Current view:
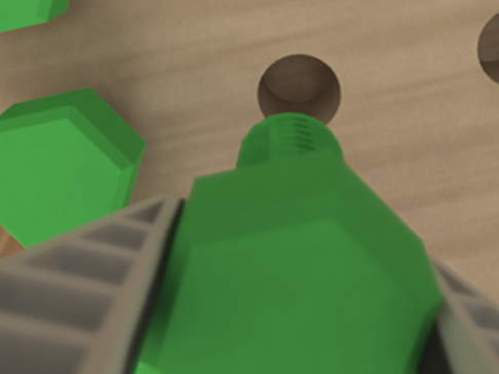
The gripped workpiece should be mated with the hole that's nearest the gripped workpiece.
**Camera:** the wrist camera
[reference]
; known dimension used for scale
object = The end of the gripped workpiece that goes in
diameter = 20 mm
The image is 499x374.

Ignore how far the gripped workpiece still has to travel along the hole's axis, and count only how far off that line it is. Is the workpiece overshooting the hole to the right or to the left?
left
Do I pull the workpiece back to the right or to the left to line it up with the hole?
right
